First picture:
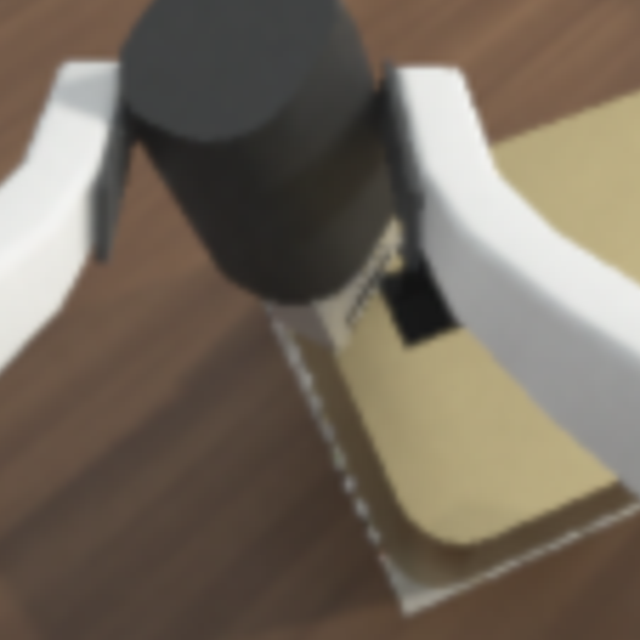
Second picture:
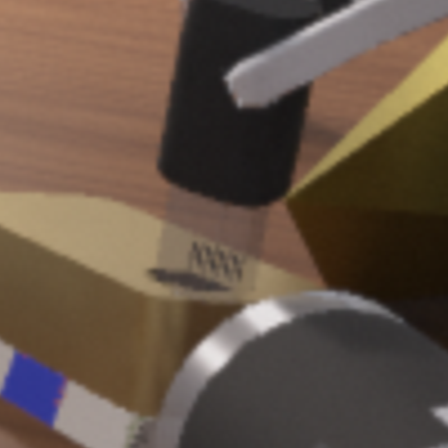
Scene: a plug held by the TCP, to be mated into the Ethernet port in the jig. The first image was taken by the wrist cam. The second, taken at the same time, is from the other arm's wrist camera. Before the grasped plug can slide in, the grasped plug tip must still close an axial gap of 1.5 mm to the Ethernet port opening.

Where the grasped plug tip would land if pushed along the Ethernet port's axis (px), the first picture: (339, 289)

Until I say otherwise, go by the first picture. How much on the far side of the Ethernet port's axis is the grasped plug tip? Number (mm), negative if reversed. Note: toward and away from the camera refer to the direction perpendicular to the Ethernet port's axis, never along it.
-2.6

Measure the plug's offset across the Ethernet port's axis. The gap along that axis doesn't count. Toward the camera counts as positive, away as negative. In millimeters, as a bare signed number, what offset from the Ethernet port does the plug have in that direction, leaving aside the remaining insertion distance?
2.6
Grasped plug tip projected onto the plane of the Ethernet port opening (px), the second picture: (201, 296)
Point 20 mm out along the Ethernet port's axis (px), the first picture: (480, 186)
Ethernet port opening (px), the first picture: (449, 289)
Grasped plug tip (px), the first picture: (340, 282)
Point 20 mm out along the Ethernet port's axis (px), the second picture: (210, 136)
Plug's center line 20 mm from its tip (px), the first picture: (292, 178)
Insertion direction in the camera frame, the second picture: [-0.16, 0.98, 0.14]

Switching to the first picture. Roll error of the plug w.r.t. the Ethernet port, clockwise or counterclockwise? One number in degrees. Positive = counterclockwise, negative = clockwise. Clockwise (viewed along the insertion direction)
36

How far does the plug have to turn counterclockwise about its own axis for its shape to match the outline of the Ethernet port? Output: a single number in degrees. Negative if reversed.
-36
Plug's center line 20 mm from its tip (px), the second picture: (230, 145)
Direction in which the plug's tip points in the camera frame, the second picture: [-0.23, 0.90, 0.36]
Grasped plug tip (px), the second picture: (203, 284)
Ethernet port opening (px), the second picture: (189, 280)

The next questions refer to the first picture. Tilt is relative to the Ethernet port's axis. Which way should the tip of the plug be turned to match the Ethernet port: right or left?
Left

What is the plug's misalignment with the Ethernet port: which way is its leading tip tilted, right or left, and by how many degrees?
Right, 14 degrees
